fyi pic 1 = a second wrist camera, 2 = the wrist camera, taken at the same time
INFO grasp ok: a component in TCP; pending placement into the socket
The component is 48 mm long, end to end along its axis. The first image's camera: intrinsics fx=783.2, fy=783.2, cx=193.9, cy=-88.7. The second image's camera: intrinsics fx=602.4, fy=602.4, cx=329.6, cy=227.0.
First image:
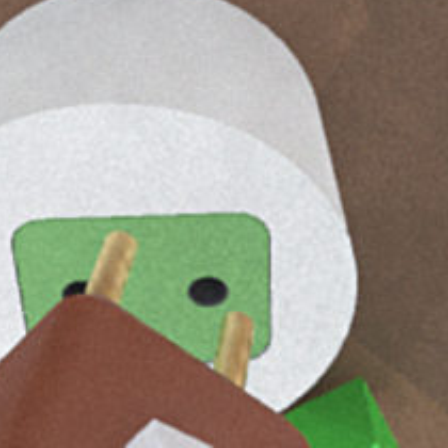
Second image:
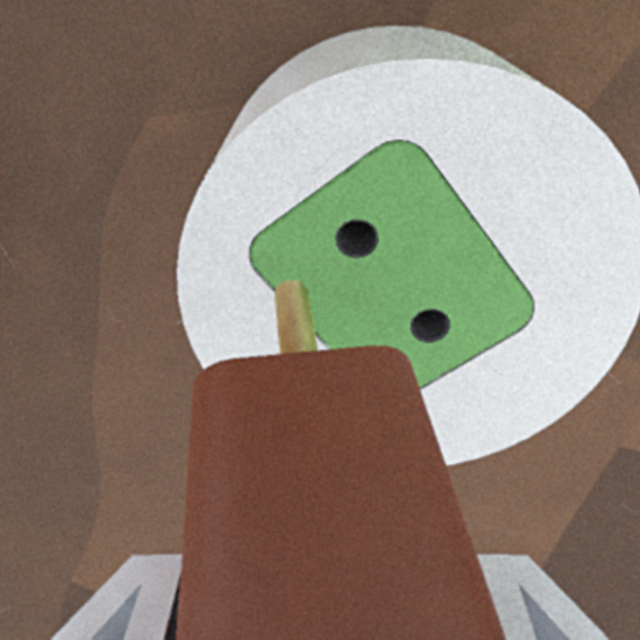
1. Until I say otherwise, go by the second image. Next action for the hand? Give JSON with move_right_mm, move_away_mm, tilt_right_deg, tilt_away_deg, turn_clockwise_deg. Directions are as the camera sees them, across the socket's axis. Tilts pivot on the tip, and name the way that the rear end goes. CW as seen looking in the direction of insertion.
{"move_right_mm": 15.0, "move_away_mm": -2.8, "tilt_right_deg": -8, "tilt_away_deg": -9, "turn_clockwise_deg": -38}
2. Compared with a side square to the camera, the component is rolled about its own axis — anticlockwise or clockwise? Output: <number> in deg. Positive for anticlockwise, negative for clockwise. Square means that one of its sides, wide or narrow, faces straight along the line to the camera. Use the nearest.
-4
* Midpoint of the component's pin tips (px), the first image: [181, 281]
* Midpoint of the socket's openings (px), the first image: [145, 293]
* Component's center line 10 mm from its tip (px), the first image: [163, 349]
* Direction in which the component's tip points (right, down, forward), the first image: [0.19, -0.40, 0.90]
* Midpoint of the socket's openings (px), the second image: [394, 284]
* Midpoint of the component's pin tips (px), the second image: [292, 345]
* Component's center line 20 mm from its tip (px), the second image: [308, 475]
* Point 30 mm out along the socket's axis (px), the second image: [422, 429]
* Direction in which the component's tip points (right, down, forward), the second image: [-0.14, -0.54, 0.83]
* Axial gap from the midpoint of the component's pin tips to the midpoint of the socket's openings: 11 mm
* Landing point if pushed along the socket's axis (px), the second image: [296, 304]
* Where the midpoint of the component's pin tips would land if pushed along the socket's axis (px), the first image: [182, 221]
